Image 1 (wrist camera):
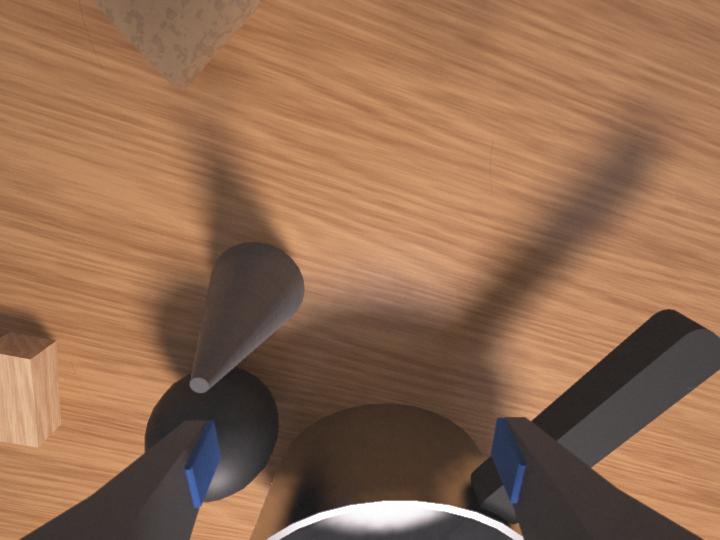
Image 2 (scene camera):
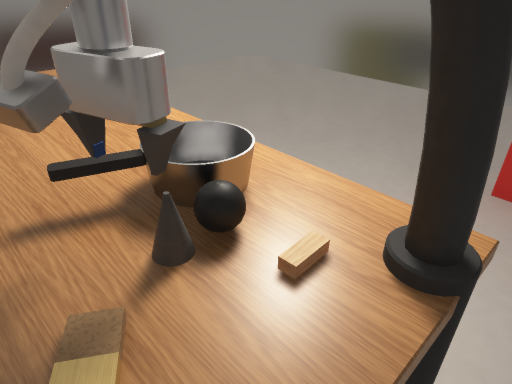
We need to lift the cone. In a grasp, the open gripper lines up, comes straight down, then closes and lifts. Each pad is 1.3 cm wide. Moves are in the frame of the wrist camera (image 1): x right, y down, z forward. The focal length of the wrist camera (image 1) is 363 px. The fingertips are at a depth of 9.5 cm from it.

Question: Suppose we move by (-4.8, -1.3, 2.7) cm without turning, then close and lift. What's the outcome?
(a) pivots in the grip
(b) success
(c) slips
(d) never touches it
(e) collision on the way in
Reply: b

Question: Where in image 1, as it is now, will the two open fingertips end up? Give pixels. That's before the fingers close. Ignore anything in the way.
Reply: (107, 361) and (321, 359)

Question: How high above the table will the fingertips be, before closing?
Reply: 6.0 cm

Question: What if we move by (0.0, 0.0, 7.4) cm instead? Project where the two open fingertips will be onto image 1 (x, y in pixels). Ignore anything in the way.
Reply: (280, 364) and (435, 363)

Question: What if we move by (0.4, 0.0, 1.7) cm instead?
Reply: (253, 413) and (487, 410)

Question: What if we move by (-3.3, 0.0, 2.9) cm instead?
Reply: (153, 399) and (364, 396)

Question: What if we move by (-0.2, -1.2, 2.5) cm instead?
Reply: (240, 367) and (459, 365)

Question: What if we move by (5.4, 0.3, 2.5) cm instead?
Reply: (412, 412) and (628, 409)

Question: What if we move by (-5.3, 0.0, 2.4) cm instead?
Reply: (83, 404) and (305, 402)
